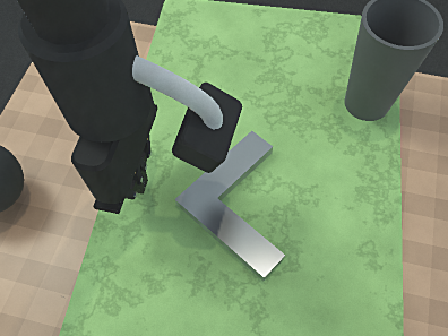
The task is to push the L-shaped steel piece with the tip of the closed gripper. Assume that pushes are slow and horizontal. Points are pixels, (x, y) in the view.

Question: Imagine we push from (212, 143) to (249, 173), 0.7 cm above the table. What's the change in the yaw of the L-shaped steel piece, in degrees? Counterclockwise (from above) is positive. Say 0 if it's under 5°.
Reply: -23
